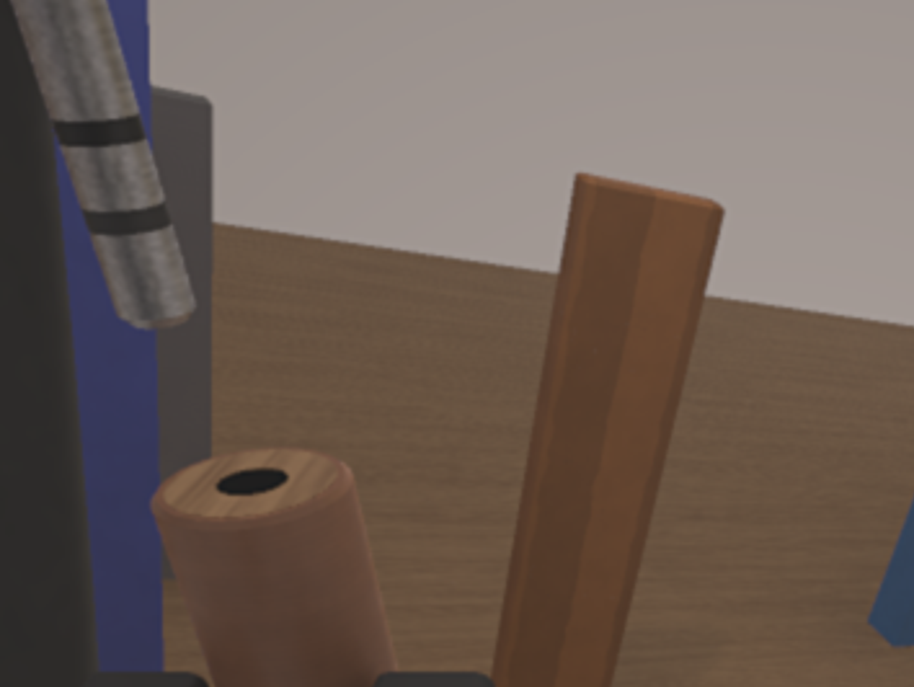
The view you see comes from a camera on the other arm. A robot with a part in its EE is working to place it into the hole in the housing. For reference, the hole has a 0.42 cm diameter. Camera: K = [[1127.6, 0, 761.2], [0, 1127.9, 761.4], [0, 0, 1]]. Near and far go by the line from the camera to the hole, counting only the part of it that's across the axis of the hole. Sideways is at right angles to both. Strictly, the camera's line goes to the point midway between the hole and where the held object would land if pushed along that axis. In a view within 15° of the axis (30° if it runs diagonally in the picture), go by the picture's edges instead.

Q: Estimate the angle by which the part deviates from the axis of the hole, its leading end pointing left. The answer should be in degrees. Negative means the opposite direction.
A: 0

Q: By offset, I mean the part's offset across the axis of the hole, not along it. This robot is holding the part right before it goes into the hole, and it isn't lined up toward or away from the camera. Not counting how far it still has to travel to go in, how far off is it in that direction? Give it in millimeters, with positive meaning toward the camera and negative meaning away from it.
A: +8 mm
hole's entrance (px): (252, 482)
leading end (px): (160, 321)
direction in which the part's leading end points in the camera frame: [0.00, 0.79, 0.61]
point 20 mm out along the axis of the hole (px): (140, 98)
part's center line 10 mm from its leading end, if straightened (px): (84, 79)
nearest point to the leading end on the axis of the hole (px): (192, 276)
